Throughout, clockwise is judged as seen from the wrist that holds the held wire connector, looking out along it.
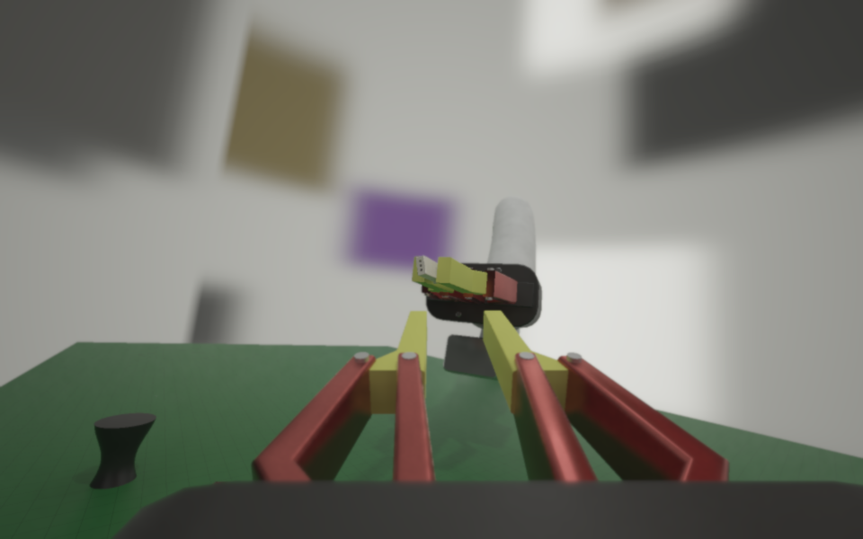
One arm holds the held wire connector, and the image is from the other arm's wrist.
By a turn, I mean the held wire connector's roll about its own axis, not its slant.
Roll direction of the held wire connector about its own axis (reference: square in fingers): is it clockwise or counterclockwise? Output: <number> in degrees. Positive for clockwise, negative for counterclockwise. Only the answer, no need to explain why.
14

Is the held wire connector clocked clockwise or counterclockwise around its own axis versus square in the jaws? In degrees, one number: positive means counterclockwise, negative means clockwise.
-14
